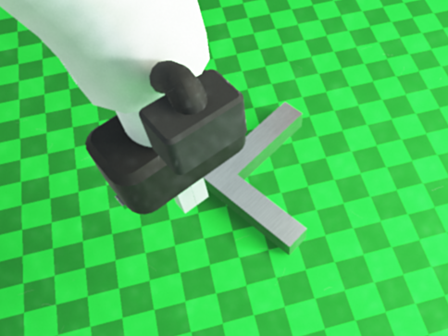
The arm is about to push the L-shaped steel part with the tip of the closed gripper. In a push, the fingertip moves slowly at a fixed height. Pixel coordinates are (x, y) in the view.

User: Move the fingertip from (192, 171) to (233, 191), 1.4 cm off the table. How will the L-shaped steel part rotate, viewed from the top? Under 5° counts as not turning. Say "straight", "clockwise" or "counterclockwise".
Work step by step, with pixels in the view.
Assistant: In the view, it goes mostly right.
The center of mass is at (257, 175).
The push's line passes below the center of mass.
Pushing right, below the center of mass, turns it counterclockwise.
Answer: counterclockwise
